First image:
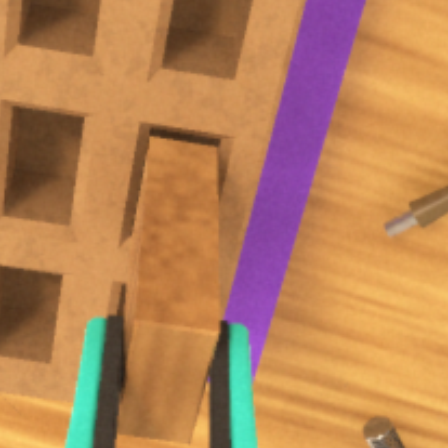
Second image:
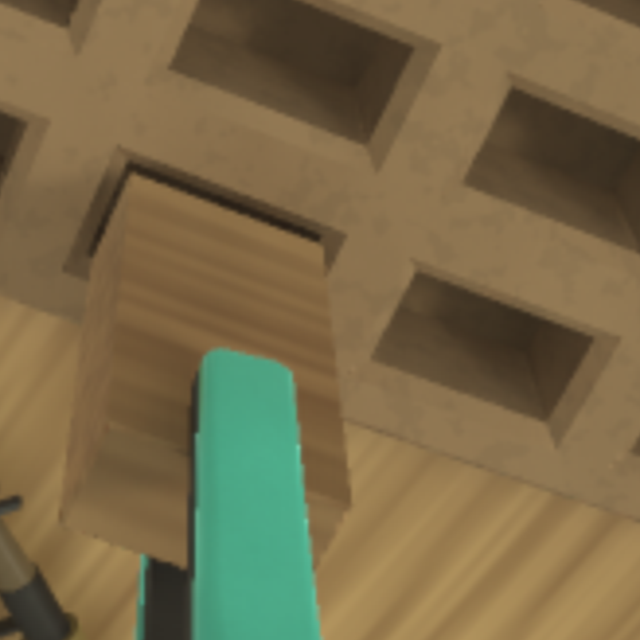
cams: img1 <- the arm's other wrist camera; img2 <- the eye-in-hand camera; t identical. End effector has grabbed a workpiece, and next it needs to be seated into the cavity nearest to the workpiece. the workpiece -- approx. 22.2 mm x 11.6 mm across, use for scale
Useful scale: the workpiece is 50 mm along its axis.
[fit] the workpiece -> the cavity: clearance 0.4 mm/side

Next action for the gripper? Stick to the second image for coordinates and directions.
It's lined up and straight, so guide it straight in.
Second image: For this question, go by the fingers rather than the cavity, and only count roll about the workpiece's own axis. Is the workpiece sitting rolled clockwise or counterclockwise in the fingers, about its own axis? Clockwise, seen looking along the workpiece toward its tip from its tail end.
clockwise
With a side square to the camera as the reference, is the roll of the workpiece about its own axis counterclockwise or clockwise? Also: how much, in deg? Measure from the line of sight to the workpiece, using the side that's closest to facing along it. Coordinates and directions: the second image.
22 degrees clockwise
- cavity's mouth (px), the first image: [174, 195]
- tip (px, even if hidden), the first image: [172, 194]
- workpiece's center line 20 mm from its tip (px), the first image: [169, 261]
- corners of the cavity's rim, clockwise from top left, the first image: [149, 133], [221, 145], [196, 252], [130, 242]
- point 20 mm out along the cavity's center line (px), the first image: [171, 262]
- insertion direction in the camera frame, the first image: [0.03, -0.62, 0.78]
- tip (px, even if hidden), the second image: [206, 252]
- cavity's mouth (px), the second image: [203, 253]
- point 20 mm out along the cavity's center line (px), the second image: [202, 345]
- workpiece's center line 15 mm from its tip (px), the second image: [206, 319]
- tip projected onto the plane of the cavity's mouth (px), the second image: [206, 251]
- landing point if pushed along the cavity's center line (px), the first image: [172, 194]
